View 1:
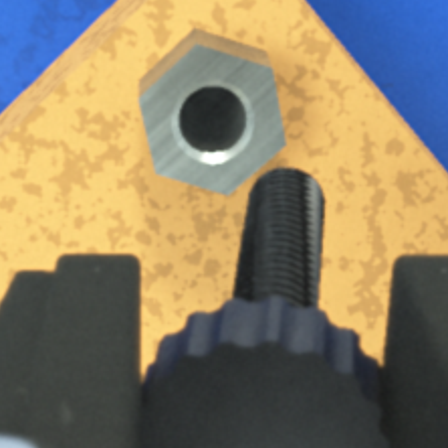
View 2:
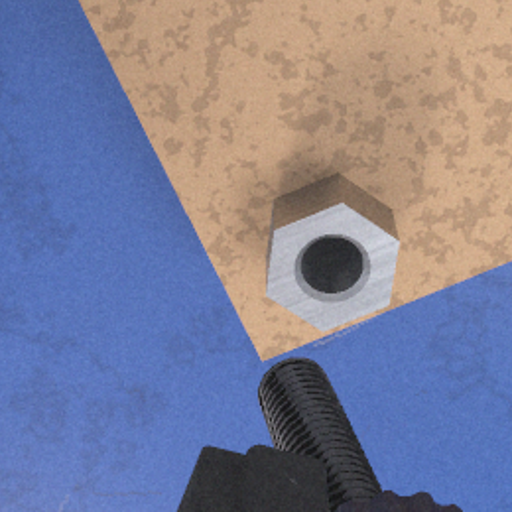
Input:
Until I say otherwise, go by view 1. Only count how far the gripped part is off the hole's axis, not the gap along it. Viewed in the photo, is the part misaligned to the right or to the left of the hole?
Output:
Right

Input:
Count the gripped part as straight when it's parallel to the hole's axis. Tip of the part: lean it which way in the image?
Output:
Left

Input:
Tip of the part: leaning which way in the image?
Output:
Right

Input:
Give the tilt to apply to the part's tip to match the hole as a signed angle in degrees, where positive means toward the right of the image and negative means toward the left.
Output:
-10°

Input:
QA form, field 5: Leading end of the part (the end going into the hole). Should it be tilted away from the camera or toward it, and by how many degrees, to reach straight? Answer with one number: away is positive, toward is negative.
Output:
6°

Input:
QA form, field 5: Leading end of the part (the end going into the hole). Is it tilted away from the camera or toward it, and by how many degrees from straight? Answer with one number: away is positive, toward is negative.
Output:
-6°

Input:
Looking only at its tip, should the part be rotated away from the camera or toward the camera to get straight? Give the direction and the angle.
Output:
Away from the camera, 6°
